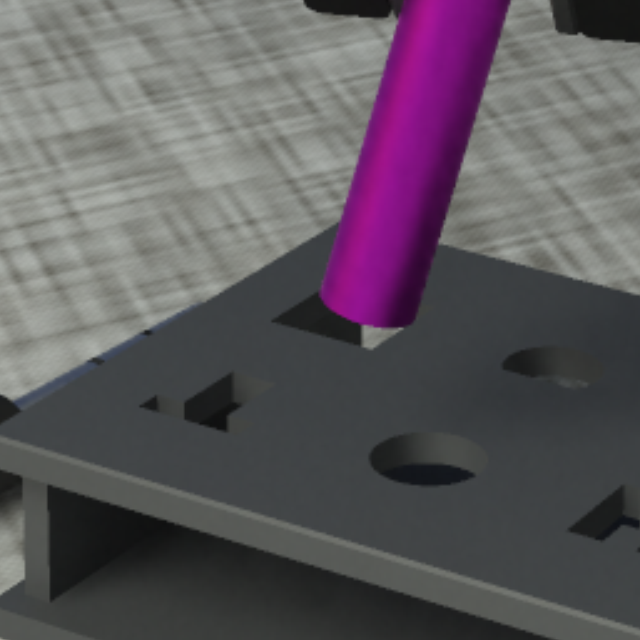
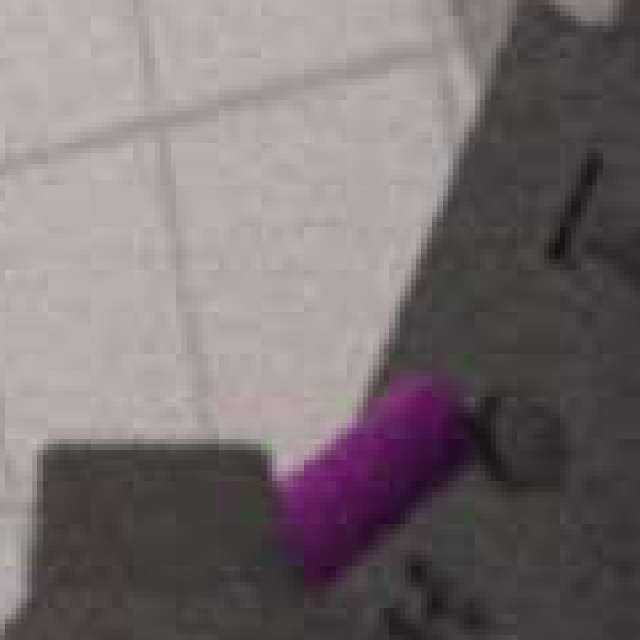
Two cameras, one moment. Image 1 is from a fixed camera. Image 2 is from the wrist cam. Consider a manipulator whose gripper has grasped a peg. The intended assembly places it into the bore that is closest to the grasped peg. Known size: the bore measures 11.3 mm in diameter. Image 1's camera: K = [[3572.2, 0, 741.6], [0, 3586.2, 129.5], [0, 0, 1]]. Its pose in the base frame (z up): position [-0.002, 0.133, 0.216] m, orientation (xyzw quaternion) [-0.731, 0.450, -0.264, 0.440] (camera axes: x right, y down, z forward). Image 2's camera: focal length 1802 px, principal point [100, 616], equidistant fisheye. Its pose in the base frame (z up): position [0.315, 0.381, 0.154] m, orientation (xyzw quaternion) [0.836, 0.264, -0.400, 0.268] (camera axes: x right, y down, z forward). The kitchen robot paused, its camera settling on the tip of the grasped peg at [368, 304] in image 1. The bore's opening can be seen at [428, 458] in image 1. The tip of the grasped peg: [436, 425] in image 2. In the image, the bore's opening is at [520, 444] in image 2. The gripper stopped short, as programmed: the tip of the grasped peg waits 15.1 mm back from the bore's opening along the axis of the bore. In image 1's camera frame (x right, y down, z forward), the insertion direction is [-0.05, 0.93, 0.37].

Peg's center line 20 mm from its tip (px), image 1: [424, 113]
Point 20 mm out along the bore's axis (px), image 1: [432, 266]
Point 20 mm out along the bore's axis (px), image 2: [391, 502]
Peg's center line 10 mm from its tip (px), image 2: [368, 481]
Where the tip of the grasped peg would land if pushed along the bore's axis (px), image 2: [532, 385]
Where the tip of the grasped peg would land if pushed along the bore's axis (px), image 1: [366, 448]
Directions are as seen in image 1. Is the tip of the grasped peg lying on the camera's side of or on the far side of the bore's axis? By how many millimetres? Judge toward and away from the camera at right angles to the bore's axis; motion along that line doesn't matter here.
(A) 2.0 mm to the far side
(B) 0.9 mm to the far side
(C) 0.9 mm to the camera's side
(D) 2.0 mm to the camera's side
A
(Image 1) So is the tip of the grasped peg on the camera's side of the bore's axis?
No
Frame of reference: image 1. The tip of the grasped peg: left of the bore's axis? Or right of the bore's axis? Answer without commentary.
Left
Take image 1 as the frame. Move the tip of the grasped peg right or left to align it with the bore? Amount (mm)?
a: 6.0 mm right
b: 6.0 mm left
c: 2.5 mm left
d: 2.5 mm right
a
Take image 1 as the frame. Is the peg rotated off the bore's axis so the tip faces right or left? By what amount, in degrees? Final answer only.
14° left
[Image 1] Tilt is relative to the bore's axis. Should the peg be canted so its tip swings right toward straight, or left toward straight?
Right
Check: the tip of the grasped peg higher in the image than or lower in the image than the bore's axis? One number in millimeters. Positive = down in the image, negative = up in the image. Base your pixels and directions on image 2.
-4.7
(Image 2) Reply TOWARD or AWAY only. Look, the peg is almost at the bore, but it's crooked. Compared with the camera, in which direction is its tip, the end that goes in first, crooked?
TOWARD
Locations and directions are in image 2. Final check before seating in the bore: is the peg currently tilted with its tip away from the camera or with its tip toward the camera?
It is tilted with its tip 6° toward the camera.
